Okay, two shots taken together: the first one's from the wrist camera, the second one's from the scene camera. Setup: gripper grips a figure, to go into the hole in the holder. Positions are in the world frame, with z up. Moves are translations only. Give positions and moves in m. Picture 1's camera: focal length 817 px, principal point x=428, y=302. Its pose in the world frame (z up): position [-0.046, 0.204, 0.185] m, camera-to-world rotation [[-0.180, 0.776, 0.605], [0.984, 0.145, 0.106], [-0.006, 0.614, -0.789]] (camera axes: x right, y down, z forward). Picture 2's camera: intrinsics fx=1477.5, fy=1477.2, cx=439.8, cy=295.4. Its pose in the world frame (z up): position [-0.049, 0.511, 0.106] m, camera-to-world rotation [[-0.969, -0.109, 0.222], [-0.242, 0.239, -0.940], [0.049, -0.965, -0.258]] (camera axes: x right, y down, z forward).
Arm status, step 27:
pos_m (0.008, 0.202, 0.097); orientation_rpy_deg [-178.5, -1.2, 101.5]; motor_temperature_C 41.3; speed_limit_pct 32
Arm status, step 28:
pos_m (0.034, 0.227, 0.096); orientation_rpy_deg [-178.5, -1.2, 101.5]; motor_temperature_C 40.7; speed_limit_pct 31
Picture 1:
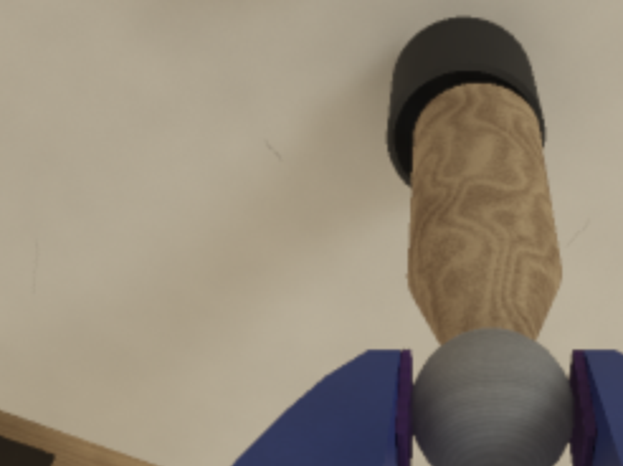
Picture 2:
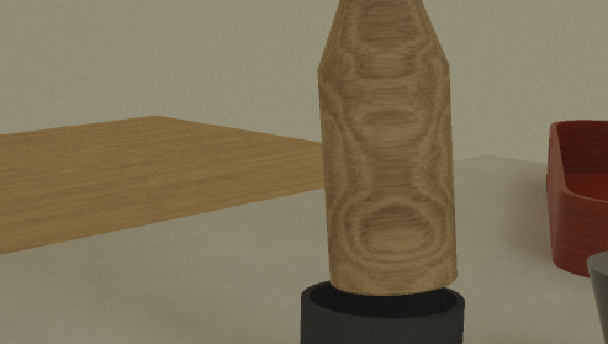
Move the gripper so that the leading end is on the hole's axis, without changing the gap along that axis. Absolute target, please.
(0.037, 0.225, 0.096)
